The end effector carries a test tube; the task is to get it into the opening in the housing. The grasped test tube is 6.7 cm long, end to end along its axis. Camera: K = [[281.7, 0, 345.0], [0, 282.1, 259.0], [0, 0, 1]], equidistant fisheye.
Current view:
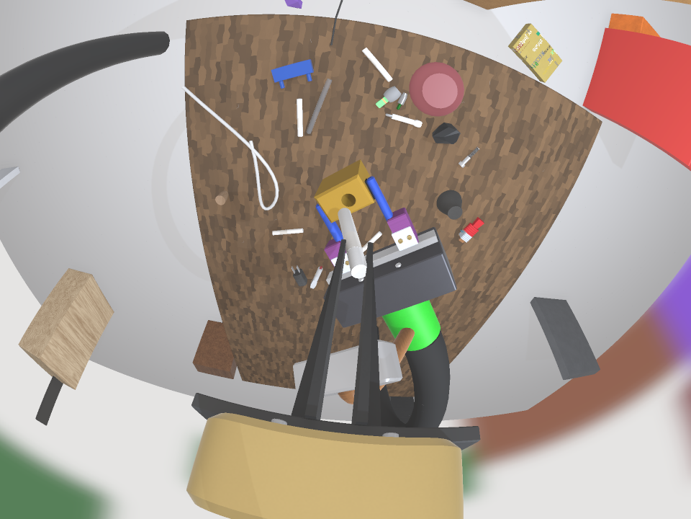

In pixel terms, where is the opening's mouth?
(348, 200)

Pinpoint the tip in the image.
(344, 213)

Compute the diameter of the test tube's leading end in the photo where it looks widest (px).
12 px

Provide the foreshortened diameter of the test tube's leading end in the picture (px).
10 px

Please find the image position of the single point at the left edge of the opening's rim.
(341, 198)

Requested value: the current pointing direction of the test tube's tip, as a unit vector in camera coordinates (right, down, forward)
[-0.13, -0.60, 0.79]

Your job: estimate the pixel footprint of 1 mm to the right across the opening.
1.3

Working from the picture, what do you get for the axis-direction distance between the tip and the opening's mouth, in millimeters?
20.1 mm

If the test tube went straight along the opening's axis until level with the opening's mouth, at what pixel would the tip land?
(346, 201)

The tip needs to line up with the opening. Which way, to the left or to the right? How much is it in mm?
right, 1.1 mm

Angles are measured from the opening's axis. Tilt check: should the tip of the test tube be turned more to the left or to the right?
right

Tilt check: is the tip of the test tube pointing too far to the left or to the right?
left

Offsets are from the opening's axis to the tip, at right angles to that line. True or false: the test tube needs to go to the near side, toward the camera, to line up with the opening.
True

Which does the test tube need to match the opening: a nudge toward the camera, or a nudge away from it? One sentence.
It needs a nudge toward the camera.
